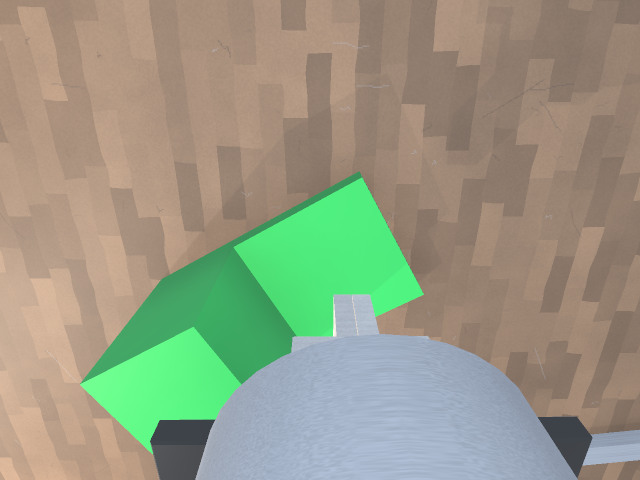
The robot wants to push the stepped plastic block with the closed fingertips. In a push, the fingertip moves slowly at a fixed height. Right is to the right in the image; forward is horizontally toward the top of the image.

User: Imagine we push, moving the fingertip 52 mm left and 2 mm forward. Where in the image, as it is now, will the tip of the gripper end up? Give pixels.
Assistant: (188, 314)

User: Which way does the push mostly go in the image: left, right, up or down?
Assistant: left

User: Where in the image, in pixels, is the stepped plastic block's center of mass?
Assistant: (242, 335)

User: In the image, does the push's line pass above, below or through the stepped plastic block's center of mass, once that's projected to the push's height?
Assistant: Above it

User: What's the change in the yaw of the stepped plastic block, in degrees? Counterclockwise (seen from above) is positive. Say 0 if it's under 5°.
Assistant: 29
